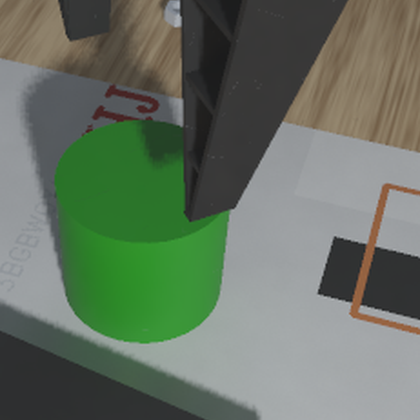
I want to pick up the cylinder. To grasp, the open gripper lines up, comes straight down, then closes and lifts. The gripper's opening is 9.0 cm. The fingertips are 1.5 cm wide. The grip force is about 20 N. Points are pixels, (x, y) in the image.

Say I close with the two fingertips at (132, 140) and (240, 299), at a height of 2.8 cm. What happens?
It's held firmly, and lifts cleanly.
